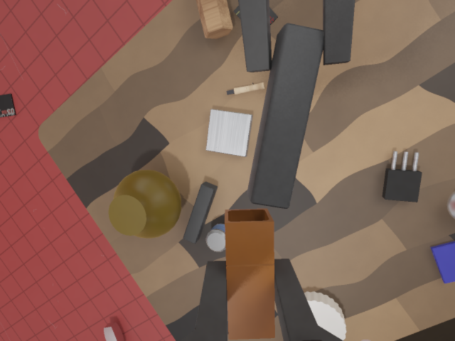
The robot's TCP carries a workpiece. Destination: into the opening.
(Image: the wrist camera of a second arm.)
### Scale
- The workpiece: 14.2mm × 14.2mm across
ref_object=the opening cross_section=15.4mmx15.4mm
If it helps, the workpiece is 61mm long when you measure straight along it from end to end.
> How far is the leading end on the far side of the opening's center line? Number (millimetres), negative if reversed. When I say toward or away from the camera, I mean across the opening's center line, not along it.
-4.2

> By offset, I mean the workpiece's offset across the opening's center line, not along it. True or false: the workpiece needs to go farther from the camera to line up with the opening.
True

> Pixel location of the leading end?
(266, 201)

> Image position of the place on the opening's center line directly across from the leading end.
(247, 199)

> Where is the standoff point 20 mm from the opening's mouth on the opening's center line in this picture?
(246, 164)

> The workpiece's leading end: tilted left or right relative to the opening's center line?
Left

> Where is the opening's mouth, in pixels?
(247, 215)

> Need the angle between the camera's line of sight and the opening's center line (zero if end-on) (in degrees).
73.3 deg

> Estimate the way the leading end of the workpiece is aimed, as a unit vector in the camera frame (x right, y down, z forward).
[-0.17, 0.97, 0.16]

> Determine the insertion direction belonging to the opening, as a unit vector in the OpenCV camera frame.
[0.03, 0.99, 0.14]

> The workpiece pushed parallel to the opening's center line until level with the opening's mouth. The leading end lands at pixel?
(266, 218)

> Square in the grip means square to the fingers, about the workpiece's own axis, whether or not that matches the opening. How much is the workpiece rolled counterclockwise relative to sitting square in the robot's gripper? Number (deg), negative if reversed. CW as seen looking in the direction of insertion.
17.9
